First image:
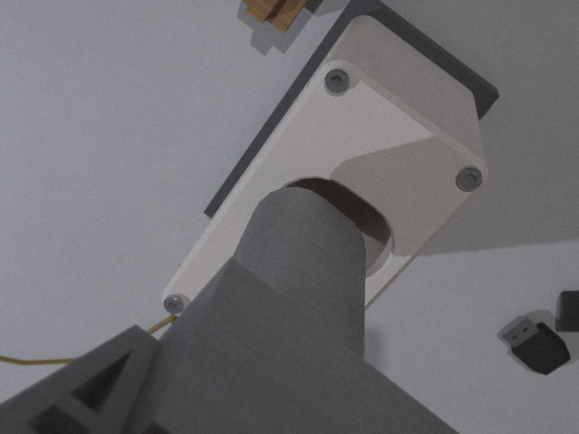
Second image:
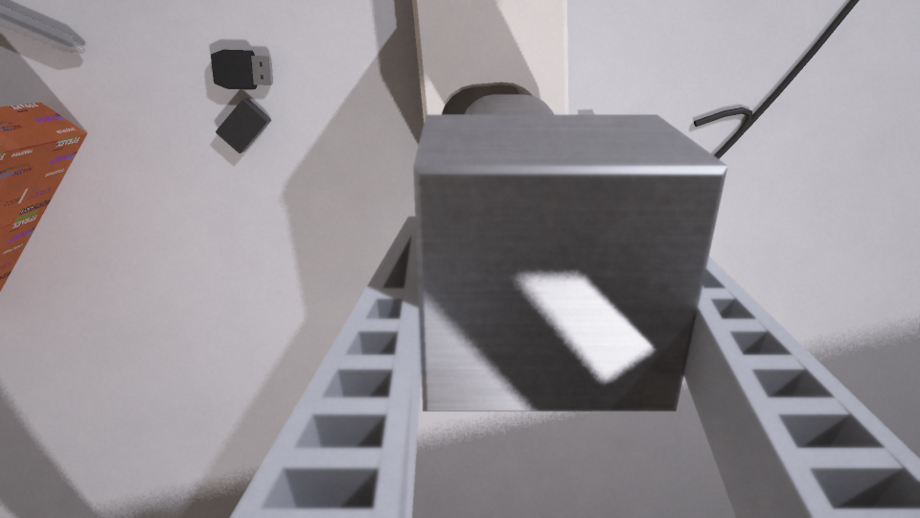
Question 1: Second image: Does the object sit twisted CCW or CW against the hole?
It sits twisted 4° CW.
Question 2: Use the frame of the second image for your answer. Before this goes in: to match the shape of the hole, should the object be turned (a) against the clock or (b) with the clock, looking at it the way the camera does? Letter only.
a
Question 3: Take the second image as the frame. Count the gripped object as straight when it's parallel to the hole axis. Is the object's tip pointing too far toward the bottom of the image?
No
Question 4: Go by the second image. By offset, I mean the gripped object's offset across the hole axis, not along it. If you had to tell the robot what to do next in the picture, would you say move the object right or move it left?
I'd say move it left.
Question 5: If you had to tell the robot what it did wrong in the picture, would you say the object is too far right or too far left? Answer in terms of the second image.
I'd say it's too far right.
